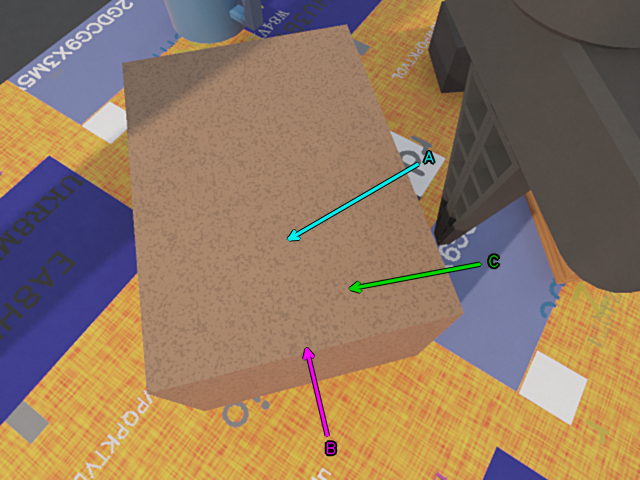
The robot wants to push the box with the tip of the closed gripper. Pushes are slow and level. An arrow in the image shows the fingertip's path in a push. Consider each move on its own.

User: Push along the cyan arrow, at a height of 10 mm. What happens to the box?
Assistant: It slides along with almost no turn.

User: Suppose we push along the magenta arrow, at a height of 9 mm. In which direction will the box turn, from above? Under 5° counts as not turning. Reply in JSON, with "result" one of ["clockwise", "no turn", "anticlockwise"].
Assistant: {"result": "no turn"}

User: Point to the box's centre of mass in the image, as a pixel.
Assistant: [276, 215]
